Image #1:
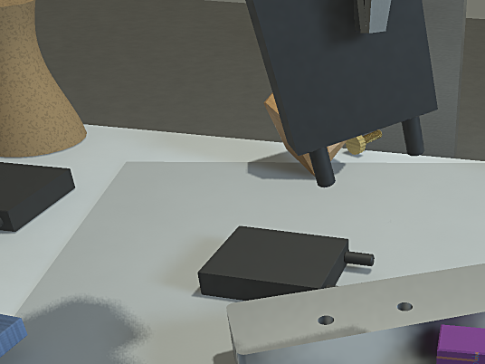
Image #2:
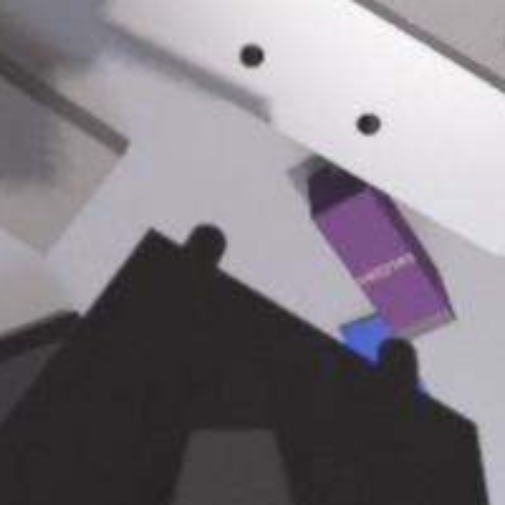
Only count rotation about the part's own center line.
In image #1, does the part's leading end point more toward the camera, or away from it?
away
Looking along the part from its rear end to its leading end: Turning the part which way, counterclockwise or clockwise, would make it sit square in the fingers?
counterclockwise
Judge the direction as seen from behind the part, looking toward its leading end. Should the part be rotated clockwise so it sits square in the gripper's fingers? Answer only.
no
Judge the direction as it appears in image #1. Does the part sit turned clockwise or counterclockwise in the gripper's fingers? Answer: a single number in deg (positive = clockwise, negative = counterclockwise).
28
